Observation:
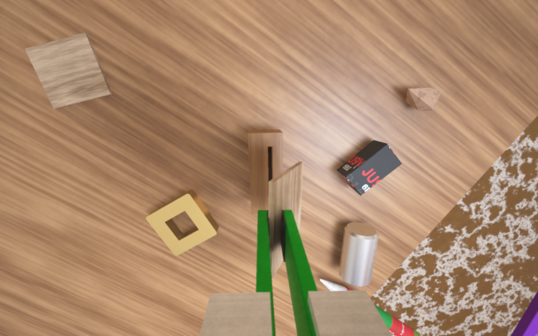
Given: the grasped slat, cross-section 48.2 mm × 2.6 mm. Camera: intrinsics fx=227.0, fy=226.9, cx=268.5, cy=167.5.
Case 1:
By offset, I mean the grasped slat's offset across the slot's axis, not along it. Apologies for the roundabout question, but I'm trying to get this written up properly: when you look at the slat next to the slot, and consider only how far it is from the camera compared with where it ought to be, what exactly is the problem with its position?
It's too far from the camera
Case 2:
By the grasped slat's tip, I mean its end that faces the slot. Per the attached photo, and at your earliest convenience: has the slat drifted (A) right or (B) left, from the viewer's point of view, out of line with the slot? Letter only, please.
A
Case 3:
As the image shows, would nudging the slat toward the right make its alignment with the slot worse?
Yes
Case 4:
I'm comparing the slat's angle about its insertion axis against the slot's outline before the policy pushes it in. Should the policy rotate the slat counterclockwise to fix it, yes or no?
Yes.
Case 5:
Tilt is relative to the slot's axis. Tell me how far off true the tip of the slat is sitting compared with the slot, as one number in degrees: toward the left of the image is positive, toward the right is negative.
-25.0°
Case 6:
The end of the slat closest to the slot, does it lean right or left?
It leans right.
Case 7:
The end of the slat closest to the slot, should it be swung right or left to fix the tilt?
It should be swung left.
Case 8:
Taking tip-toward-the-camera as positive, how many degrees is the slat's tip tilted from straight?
-8.8 degrees
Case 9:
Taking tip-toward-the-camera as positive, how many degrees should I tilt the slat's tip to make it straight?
8.8 degrees
